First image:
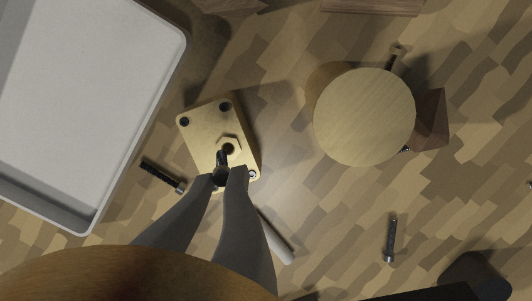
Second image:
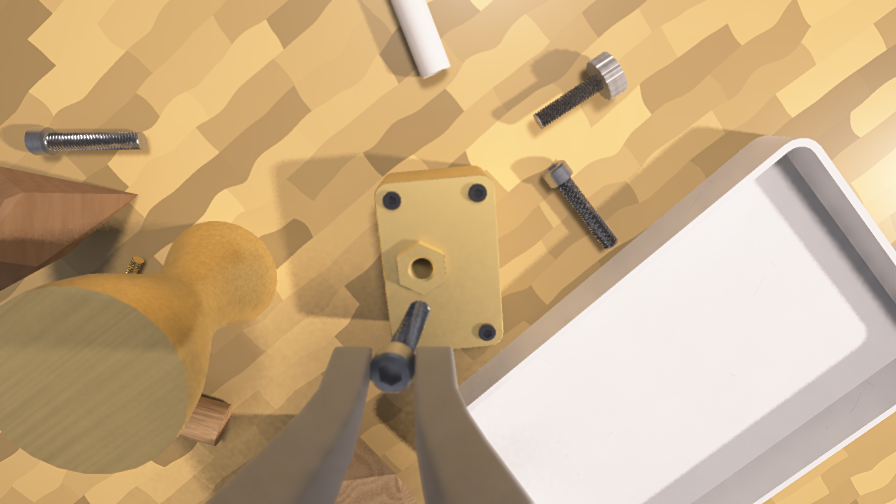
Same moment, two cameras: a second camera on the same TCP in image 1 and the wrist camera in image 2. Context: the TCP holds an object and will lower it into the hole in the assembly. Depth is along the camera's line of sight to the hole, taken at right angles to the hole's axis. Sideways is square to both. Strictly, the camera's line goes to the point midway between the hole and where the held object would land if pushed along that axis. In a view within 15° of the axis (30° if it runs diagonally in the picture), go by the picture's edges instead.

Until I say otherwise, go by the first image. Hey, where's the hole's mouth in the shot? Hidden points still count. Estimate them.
(228, 148)

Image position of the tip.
(221, 154)

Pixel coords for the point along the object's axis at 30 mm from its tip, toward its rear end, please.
(222, 173)

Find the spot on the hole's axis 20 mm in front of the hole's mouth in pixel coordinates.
(223, 159)

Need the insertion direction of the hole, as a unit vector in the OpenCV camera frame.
[0.01, -0.32, 0.95]

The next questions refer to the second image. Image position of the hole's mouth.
(421, 269)

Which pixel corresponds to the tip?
(419, 309)

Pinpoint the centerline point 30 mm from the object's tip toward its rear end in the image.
(396, 361)

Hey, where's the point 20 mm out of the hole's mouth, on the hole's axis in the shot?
(420, 291)

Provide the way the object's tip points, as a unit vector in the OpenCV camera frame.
[0.12, -0.24, 0.96]

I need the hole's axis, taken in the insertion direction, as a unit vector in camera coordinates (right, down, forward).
[-0.02, -0.26, 0.96]

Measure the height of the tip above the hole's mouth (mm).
22.4 mm

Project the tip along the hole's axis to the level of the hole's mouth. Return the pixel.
(420, 282)

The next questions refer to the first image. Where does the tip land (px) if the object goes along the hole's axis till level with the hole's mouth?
(226, 142)

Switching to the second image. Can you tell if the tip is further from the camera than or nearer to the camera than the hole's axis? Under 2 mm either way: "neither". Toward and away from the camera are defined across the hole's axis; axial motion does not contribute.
further

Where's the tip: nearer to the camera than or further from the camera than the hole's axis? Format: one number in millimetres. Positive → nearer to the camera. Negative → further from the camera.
-4.3
